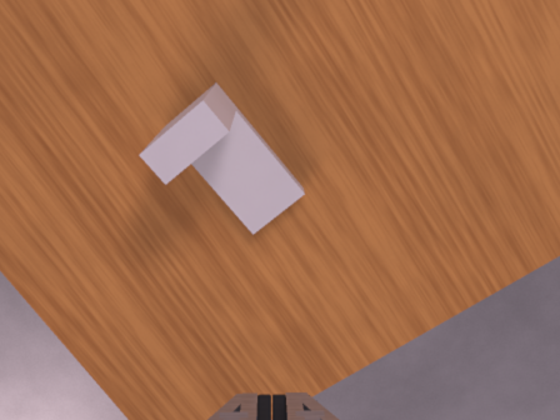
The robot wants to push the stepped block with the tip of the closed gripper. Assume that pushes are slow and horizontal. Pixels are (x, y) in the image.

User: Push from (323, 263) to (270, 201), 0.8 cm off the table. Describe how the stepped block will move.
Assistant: It slides along with almost no turn.
